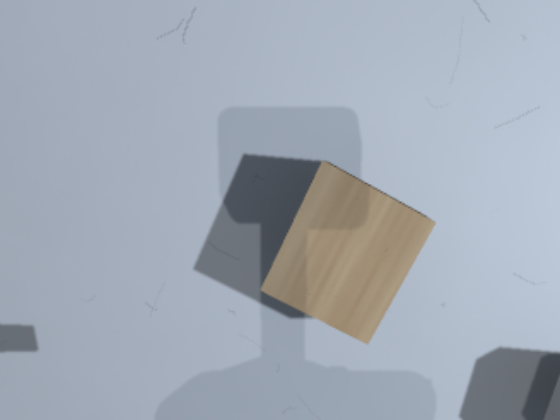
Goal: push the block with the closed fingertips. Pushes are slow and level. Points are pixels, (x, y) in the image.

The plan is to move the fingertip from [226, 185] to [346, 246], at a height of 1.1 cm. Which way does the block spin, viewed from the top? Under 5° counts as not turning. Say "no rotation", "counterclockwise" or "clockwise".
no rotation
